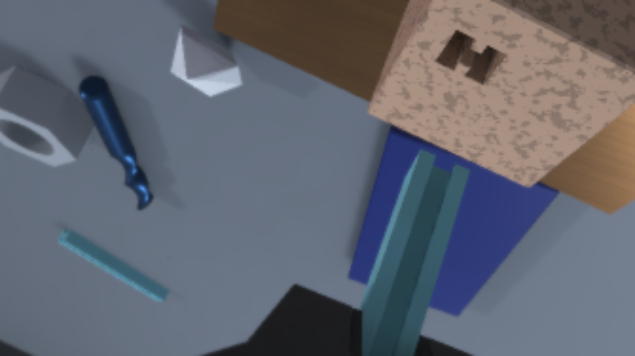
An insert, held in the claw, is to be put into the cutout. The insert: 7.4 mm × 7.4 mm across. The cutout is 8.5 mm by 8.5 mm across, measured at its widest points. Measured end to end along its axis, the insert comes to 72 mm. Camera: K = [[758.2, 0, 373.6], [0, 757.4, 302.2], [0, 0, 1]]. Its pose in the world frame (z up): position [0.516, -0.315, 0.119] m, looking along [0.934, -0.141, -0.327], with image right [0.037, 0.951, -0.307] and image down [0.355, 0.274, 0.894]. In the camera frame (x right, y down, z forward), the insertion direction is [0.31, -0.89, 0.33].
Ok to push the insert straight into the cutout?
Not yet. Tilt the insert's rear end 7.5° away from the camera, pivoting on its tip. Twist it 4.2° clockwise, as seen from its rear end. Shift the insert 1 mm left and 1 mm away from the camera. Then push it straight in.

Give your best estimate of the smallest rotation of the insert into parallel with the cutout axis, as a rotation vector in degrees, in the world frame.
[1, 7, 0]

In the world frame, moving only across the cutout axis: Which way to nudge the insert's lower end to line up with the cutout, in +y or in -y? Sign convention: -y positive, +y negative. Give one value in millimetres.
1

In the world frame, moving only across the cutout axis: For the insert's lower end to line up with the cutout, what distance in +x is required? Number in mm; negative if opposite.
1

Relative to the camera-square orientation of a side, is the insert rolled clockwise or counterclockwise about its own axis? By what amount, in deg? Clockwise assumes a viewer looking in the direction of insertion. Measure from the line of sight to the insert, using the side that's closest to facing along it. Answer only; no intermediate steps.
clockwise, 8.5°

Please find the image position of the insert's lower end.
x=436, y=173

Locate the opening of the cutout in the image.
x=470, y=58

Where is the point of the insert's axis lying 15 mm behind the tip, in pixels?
x=408, y=260

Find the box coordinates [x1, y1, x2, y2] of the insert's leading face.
[405, 151, 469, 195]

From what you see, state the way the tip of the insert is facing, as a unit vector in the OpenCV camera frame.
[0.29, -0.85, 0.45]

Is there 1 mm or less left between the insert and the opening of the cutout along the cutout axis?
no

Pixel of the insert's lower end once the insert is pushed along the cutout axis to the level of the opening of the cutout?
x=475, y=57

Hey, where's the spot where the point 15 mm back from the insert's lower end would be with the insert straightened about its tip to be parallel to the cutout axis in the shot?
x=405, y=266
